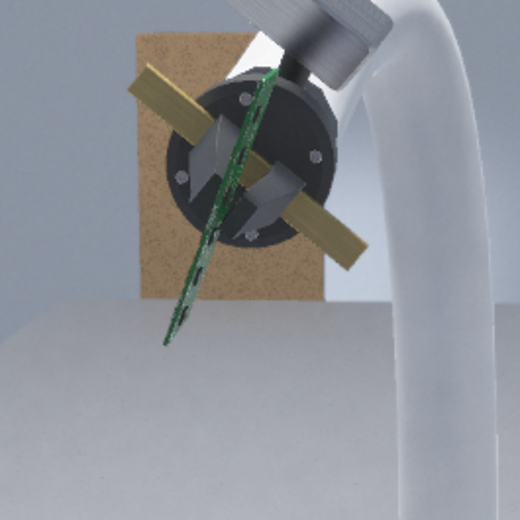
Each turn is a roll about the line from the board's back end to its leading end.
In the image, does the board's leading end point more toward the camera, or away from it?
Toward
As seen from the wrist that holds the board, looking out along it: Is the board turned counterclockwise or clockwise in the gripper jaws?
Clockwise
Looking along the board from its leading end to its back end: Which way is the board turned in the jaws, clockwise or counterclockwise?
Counterclockwise
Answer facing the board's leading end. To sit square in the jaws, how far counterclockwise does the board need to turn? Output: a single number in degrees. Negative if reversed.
-19.1
